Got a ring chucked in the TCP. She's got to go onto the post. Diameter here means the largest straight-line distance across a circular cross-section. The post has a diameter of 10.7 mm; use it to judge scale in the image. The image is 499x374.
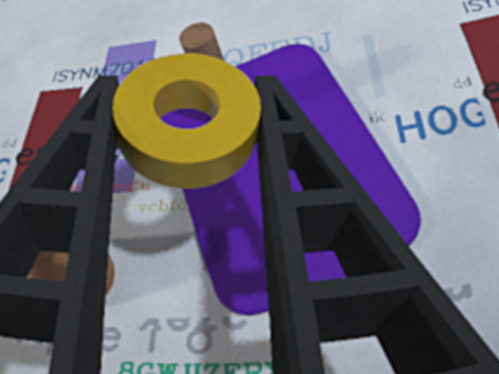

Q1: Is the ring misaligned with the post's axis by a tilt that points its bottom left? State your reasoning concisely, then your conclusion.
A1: Bottom at [186, 131]
10 mm back along its center line: [186, 103]
If it were straight, that would be at [173, 104]
The difference has a component of 12.9 px right
At about 4.64 px/mm, that's 12.9 / 4.64 = 2.8 mm
Its upper end leans asin(2.8 / 10) = 16° that way, so its bottom points left
=> yes
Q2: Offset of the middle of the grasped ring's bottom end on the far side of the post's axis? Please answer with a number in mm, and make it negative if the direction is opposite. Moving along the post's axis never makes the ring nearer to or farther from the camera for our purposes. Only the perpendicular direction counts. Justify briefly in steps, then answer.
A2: Bottom at [186, 131], post at [196, 34]
Gap along the axis ≈ 10.0 mm
Pushed straight on, it lands at [198, 155]
Its miss has a component of 111.3 px toward the camera
Scale that way ≈ 2.69 px/mm
Offset = 111.3 / 2.69 = 41.4 mm
=> -41.4
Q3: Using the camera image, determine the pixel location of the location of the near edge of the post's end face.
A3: [201, 45]
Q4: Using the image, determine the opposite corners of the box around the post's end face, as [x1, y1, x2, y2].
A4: [179, 22, 213, 47]
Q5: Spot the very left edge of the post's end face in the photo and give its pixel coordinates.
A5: [179, 41]
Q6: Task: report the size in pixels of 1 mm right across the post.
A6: 3.4
